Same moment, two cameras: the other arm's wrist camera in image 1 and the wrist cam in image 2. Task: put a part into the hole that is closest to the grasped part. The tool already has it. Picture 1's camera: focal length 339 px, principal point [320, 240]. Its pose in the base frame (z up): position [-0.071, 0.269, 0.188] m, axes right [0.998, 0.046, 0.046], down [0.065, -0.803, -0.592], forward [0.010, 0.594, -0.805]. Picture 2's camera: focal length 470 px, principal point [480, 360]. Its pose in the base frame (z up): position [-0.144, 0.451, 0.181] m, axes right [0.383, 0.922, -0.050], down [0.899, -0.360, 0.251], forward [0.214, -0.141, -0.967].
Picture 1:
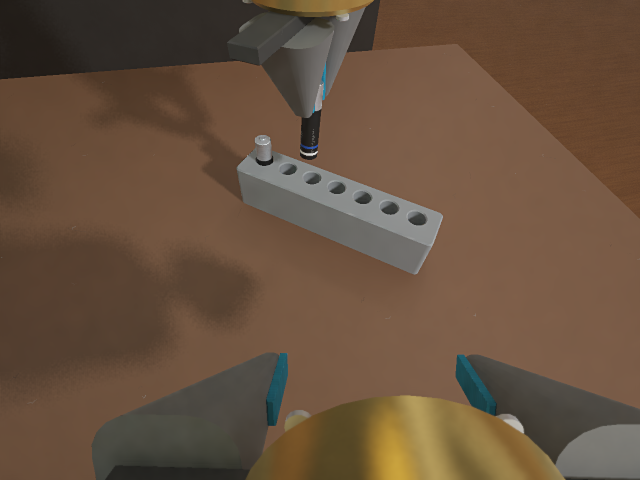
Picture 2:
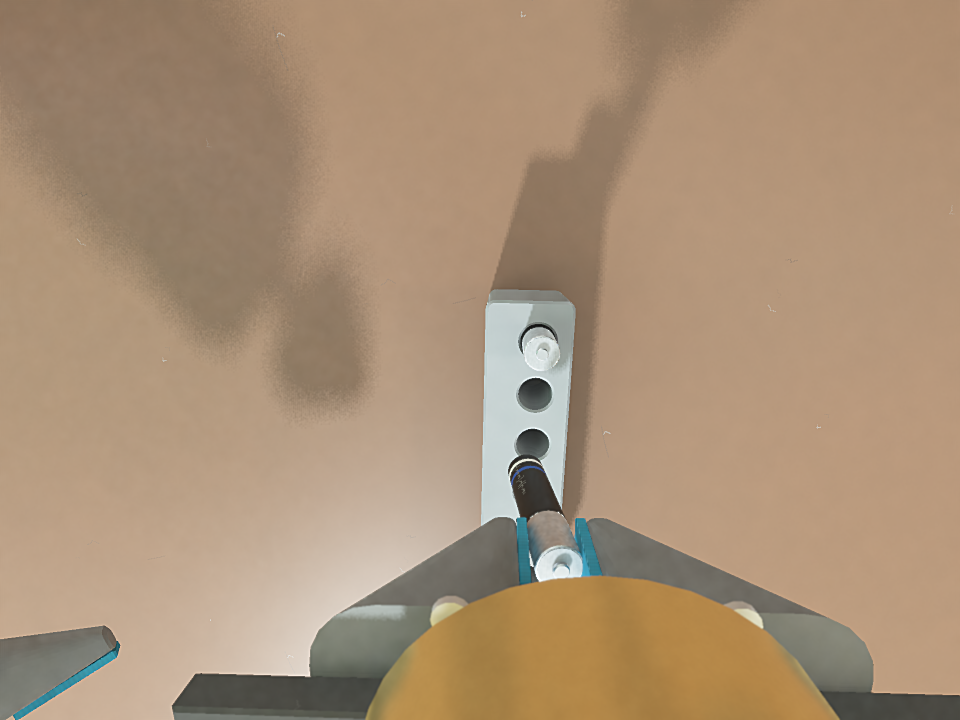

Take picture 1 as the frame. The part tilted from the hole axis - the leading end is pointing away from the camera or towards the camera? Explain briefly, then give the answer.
If it were straight, the part would be seen about 50° from end-on
It's seen about 57° from end-on
Its back end leans 57 - 50 = 7° away from the camera, so its leading end points towards the camera
=> Towards
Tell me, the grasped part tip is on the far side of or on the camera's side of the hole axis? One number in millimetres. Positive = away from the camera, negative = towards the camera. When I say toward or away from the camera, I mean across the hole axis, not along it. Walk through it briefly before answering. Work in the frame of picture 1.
Picture 1: leading end at [308, 155], hole at [311, 177]
Picture 2: leading end at [525, 470], hole at [532, 444]
Let g be the gap along the axis, d the offset away from picture 1's camera, and s the offset to the right in picture 1
s ≈ -2.5 mm
In picture 1 it looks 13.0 mm out along the axis: 0.73 g + 0.68 d + 0.01 s = 13.0
In picture 2 it looks -3.2 mm across the axis (right is positive): 0.96 d + 0.28 s = -3.2
Solving: g = 20.3 mm, d = -2.6 mm
=> -2.6
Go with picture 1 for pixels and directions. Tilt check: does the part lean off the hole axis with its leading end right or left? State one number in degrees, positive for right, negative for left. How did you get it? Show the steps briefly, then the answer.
Leading end at [308, 155]
20 mm back along its center line: [310, 124]
If it were straight, that would be at [309, 127]
The difference has a component of 1.5 px right
At about 1.79 px/mm, that's 1.5 / 1.79 = 0.8 mm
Its back end leans asin(0.8 / 20) = 2° that way, so its leading end points left
=> -2
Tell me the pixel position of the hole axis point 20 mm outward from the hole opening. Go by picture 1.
[312, 153]
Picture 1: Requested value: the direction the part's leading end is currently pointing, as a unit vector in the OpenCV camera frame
[-0.09, 0.68, 0.73]
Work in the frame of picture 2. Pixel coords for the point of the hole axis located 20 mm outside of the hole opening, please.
[536, 473]
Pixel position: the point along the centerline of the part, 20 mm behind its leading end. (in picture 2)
[538, 506]
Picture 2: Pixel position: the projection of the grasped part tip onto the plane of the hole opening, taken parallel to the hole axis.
[522, 441]
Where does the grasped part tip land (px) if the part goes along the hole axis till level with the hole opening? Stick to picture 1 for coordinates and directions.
[307, 180]
